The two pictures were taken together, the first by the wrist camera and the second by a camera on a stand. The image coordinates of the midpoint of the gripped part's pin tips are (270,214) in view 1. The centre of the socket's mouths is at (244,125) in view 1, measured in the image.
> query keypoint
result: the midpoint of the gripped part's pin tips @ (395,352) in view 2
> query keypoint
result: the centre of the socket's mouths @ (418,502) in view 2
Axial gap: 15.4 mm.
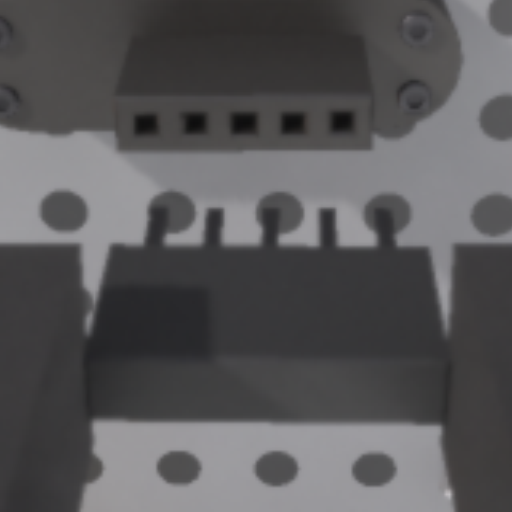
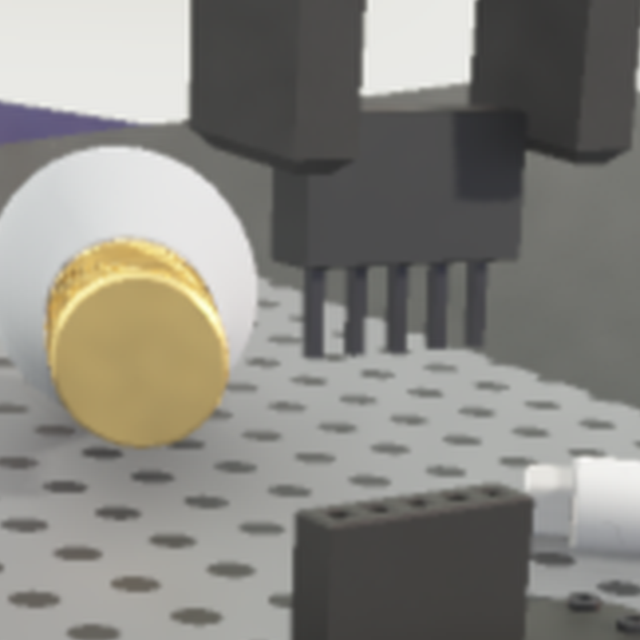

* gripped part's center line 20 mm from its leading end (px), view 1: (267,361)
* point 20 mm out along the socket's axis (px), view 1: (238,226)
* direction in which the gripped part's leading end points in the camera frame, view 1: [0.02, -0.41, 0.91]
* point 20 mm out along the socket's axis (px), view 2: (429,307)
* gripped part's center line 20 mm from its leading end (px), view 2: (402,145)
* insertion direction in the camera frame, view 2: [-0.09, 0.91, 0.41]
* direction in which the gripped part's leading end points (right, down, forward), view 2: [-0.07, 0.93, 0.37]
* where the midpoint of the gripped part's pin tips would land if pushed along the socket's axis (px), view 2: (387,501)
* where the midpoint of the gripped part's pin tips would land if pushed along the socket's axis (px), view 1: (271,138)

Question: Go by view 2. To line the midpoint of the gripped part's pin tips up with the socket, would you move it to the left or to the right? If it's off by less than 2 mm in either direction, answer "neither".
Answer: right

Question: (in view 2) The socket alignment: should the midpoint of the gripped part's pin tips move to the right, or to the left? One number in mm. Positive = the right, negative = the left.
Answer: 3.2

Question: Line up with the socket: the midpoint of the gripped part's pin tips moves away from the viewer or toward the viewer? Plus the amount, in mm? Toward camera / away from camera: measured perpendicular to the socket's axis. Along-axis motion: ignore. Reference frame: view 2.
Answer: away, 0.5 mm

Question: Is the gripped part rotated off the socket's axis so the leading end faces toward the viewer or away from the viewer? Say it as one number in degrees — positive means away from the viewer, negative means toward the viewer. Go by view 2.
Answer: -2

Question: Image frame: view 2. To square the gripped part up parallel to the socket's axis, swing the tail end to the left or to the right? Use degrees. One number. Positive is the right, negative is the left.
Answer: 1
